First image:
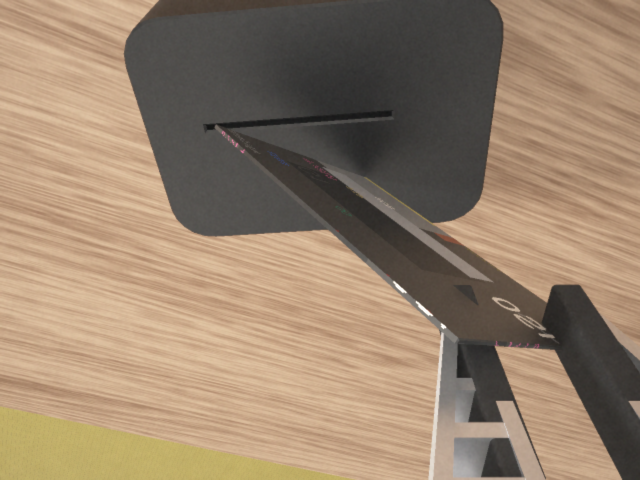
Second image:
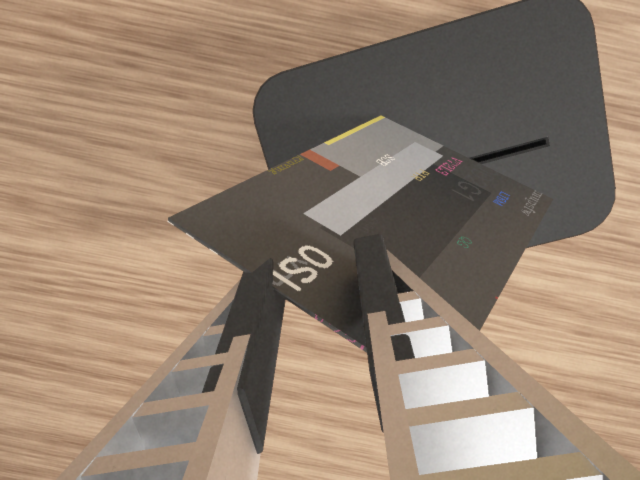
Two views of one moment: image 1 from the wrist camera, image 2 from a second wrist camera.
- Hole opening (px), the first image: [298, 121]
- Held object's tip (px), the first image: [299, 155]
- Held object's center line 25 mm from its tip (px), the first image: [347, 192]
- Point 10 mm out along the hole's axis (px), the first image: [296, 138]
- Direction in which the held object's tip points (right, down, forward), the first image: [-0.51, -0.48, 0.71]
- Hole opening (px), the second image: [456, 165]
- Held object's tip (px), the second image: [461, 156]
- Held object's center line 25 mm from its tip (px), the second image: [429, 183]
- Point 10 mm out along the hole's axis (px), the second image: [464, 170]
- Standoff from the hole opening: 11.6 mm
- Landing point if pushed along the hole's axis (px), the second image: [453, 151]
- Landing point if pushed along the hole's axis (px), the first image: [300, 135]

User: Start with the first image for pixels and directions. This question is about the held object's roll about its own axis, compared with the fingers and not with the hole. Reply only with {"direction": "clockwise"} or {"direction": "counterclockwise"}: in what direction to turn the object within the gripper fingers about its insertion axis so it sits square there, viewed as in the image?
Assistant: {"direction": "counterclockwise"}

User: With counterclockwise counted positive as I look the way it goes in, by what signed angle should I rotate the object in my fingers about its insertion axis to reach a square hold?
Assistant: 31°

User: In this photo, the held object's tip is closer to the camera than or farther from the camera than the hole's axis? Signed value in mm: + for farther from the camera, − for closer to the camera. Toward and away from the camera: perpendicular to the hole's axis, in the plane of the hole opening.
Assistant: +4.4

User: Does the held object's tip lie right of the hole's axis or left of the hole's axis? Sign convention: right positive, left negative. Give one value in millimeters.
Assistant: +1.0

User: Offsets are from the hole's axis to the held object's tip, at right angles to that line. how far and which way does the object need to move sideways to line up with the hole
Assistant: 1.0 mm left

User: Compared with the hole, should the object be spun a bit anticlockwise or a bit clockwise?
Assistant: anticlockwise

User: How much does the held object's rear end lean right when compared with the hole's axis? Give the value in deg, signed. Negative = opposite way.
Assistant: +30

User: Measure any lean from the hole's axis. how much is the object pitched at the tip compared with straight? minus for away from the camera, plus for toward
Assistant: -8°

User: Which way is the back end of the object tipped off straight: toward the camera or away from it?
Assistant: The back end is tipped toward the camera.

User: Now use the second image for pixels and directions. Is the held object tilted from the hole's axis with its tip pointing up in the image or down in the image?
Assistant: Up

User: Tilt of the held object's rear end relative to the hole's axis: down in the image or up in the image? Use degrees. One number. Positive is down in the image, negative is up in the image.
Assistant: +10

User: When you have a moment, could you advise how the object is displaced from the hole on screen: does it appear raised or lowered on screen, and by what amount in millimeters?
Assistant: Raised, 4.3 mm
